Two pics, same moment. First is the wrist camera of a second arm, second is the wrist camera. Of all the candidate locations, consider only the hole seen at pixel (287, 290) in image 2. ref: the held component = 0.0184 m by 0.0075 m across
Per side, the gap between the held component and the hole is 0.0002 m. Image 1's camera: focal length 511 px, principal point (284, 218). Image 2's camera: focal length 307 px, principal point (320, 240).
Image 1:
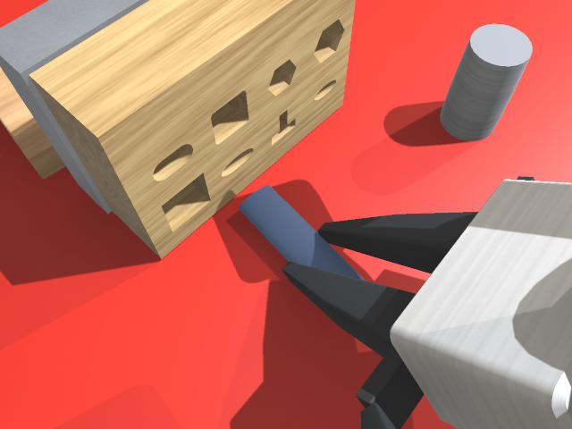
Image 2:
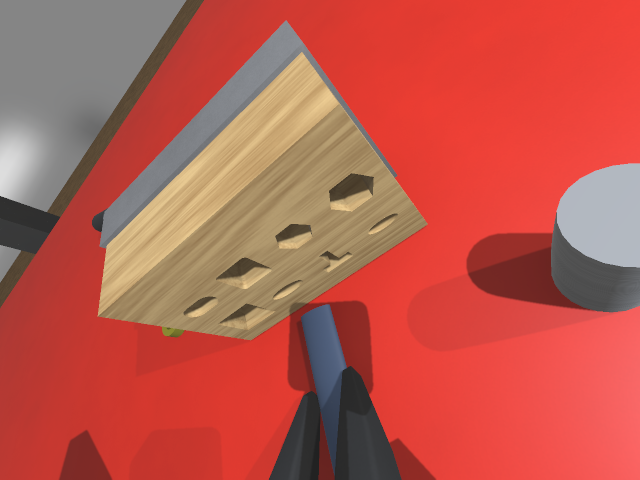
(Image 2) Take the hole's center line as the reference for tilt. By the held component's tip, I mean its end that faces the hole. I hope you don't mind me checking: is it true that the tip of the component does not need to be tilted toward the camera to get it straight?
Yes

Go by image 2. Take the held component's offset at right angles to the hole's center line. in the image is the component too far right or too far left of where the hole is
too far right

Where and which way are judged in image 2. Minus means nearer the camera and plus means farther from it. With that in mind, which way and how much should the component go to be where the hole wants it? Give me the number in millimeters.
-16.7 mm

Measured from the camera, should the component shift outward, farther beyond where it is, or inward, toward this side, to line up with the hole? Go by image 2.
Inward

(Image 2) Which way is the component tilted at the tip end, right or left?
Right

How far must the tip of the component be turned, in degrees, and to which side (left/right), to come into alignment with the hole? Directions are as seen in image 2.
5 degrees, left

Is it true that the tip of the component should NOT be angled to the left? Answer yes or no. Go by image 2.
no
